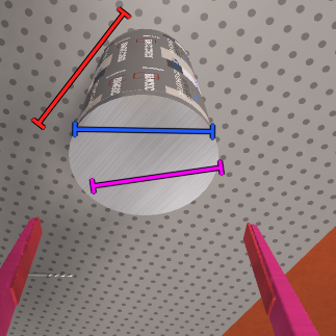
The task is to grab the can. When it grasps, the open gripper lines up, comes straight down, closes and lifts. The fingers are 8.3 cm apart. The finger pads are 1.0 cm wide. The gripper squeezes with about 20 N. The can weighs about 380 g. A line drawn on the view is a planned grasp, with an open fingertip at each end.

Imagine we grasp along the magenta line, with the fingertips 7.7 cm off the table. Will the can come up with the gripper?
No.
